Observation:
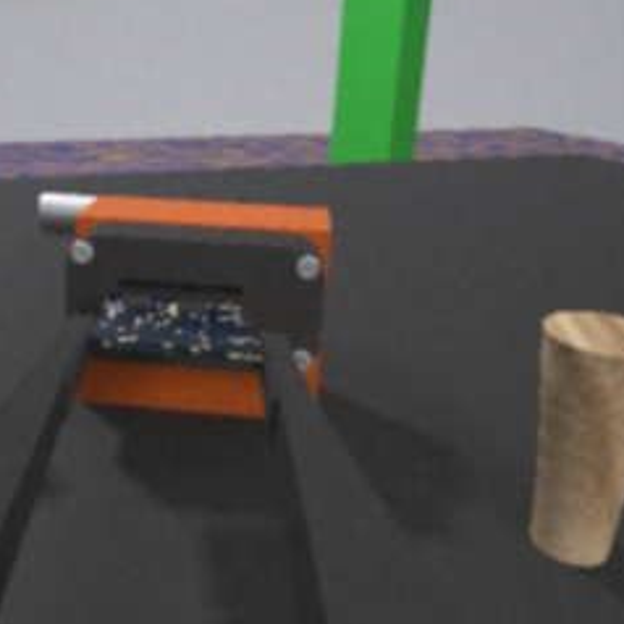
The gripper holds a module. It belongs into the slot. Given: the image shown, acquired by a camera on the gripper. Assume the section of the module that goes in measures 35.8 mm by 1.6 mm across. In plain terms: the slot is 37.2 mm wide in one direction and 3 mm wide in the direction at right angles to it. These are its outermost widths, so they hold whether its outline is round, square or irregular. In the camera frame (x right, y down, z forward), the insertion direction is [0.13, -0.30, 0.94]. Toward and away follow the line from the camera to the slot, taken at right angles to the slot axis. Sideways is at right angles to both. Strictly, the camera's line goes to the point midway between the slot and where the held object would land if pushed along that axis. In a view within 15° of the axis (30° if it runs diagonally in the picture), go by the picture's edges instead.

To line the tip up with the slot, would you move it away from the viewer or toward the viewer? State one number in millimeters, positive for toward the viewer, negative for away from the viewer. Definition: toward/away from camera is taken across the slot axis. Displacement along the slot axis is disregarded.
0.0

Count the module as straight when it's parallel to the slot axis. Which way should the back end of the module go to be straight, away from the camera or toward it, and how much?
Away from the camera, 14 degrees.

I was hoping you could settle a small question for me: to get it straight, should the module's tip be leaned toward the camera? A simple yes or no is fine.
Yes

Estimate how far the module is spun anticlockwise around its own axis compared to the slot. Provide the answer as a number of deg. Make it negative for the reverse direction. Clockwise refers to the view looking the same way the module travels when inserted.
-4

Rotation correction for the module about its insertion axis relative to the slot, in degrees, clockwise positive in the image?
-4

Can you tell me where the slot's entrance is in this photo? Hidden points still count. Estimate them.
[180, 287]

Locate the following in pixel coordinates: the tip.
[174, 300]

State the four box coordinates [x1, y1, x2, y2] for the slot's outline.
[118, 278, 243, 297]

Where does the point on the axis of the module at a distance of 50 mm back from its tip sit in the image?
[176, 335]

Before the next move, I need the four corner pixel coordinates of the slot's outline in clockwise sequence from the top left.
[118, 278], [243, 287], [242, 297], [118, 288]

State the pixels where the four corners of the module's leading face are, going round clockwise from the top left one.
[110, 291], [237, 303], [237, 309], [110, 297]

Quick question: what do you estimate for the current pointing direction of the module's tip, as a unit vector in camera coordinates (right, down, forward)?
[-0.03, -0.12, 0.99]

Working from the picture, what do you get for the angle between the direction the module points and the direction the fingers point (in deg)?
11 degrees

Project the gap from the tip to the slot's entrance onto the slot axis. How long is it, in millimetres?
11.4 mm

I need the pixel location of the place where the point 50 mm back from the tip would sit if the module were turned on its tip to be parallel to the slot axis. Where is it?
[139, 376]

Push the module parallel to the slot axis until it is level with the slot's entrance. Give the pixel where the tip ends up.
[180, 287]
